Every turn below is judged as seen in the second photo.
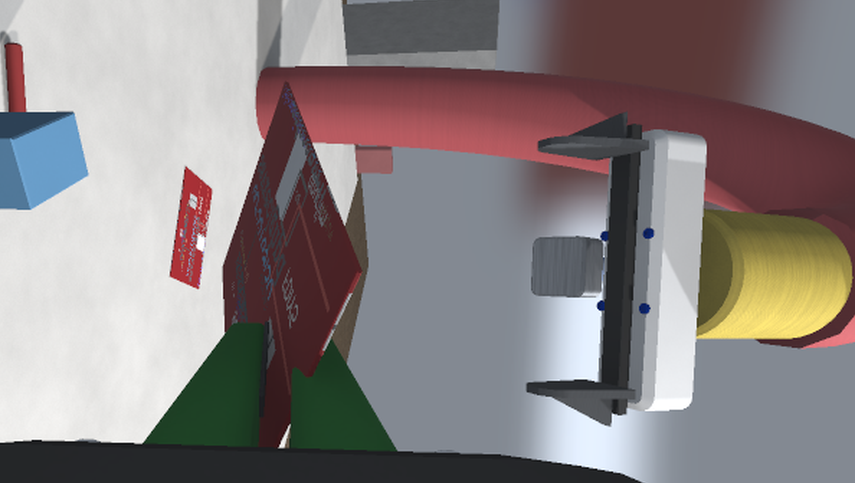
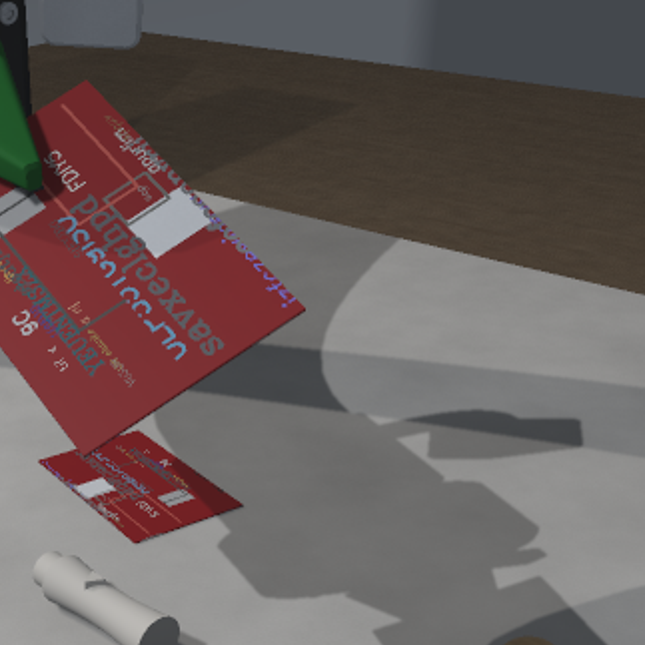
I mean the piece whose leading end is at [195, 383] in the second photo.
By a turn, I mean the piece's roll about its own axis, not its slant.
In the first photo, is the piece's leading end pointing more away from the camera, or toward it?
Away
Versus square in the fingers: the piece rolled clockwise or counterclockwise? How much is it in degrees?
Counterclockwise, 18 degrees
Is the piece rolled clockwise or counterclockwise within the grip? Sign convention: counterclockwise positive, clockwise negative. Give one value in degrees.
18
